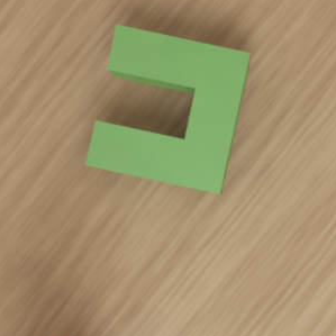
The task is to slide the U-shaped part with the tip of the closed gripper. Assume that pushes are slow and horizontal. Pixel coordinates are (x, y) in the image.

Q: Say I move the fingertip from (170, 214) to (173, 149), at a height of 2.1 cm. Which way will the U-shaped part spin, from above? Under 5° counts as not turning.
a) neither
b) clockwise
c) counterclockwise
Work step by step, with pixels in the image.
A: In the image, it goes mostly up.
The center of mass is at (177, 113).
The push's line passes through the center of mass.
Pushing up, through the center of mass, slides it with almost no turn.
Answer: a
